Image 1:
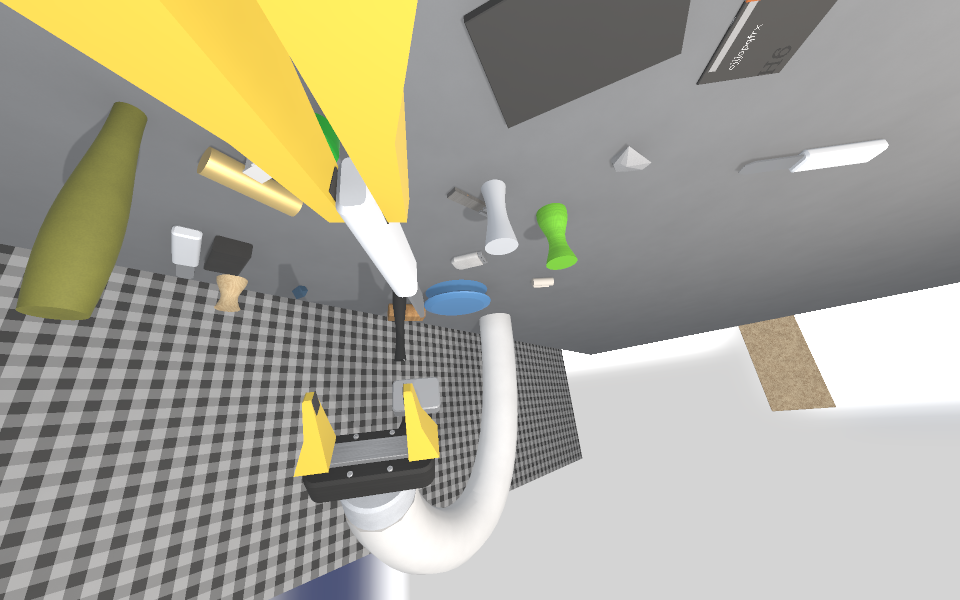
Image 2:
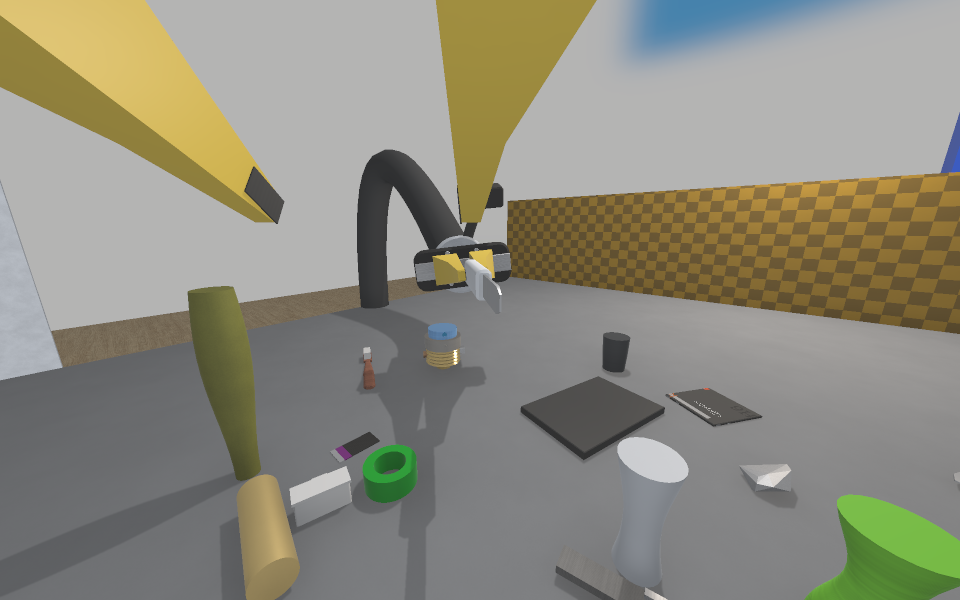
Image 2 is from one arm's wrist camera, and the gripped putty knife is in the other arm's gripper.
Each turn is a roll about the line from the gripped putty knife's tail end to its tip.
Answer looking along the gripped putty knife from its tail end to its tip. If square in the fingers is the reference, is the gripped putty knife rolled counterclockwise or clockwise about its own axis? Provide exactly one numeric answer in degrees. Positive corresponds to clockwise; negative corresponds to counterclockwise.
-6

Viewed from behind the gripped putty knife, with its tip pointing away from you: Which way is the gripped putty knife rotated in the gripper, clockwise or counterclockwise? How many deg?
counterclockwise, 6°

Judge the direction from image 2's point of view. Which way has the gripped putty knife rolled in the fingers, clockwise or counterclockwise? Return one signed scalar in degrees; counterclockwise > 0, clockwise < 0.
-6
